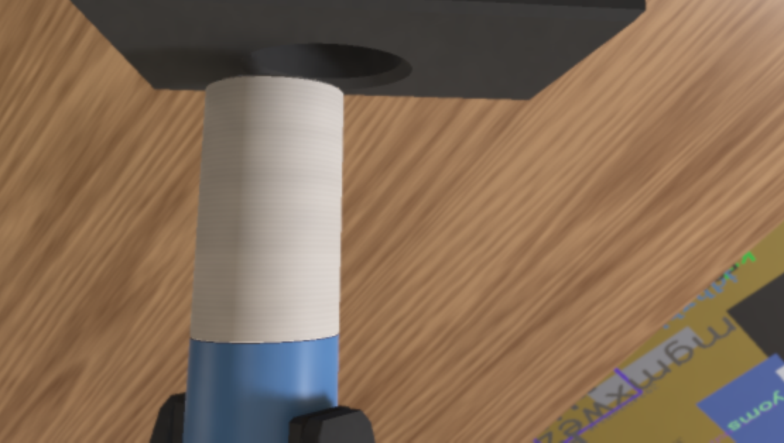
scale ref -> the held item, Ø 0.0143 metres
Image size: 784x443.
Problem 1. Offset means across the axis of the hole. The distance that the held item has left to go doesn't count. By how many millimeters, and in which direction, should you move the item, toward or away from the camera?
2 mm away from the camera
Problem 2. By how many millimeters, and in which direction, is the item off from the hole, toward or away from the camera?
2 mm toward the camera
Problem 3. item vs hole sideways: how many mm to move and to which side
5 mm, right
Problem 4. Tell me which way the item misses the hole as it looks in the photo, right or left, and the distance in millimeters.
Left, 5 millimeters
